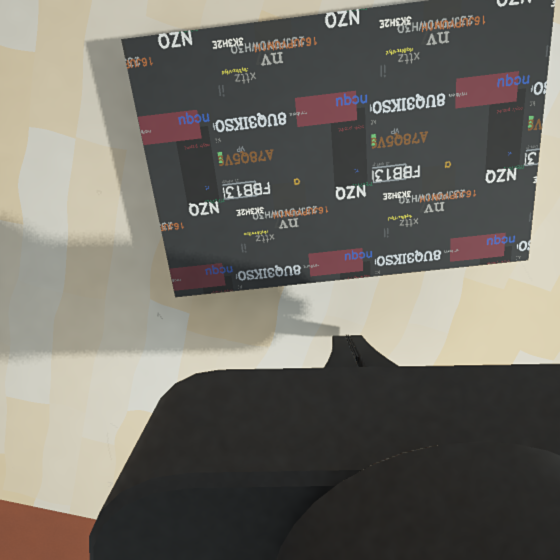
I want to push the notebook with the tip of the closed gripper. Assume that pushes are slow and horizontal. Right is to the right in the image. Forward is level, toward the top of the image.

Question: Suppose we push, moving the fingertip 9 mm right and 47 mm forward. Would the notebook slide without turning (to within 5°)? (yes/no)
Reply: no
